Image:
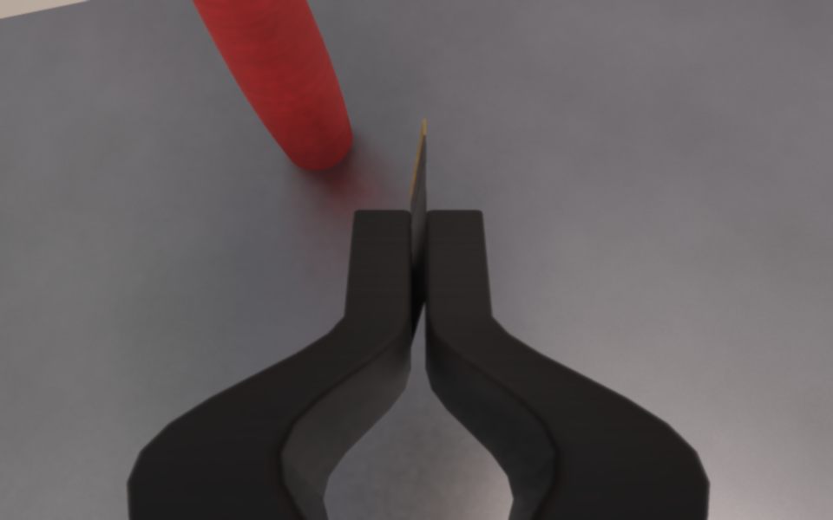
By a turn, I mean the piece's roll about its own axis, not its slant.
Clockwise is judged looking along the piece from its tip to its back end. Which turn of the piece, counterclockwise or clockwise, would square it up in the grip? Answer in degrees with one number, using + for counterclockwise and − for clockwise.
-8
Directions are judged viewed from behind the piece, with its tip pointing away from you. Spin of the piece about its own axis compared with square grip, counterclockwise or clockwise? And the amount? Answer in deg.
Clockwise, 8°
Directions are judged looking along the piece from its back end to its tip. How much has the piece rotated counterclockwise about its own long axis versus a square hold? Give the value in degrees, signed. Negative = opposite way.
-8
